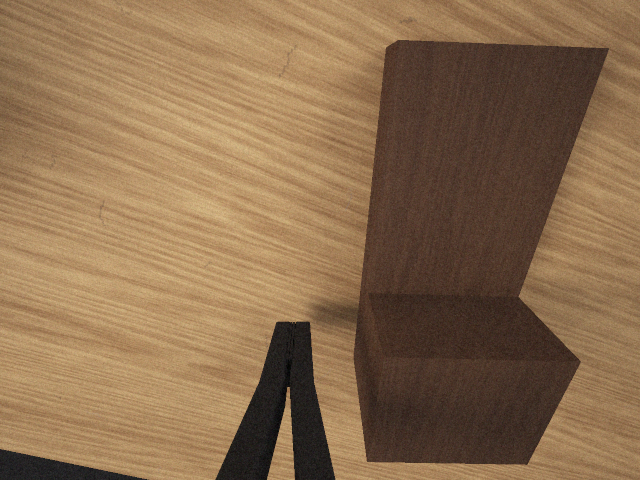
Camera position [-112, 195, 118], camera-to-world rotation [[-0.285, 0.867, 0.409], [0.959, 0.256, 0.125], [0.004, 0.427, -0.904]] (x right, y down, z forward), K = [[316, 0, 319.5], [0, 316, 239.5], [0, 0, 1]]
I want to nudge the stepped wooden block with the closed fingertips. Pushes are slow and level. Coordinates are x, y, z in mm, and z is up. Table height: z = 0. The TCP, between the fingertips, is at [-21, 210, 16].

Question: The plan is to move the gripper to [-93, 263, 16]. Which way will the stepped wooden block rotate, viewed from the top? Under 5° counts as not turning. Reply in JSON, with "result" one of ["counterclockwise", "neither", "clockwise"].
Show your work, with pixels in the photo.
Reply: The push goes from [293, 335] to [494, 214].
In the photo, it goes mostly right.
The center of mass is at [444, 299]. Projected to the push's height, it's at [441, 294].
The push's line passes above the center of mass.
Pushing right, above the center of mass, turns it clockwise.
Answer: {"result": "clockwise"}
